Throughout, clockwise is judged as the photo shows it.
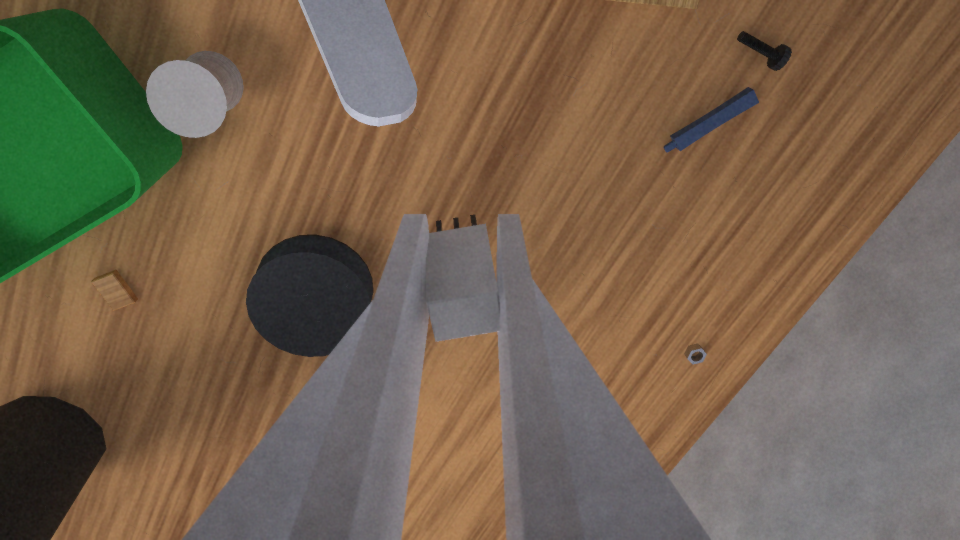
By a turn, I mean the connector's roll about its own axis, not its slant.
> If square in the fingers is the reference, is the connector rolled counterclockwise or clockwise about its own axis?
Counterclockwise
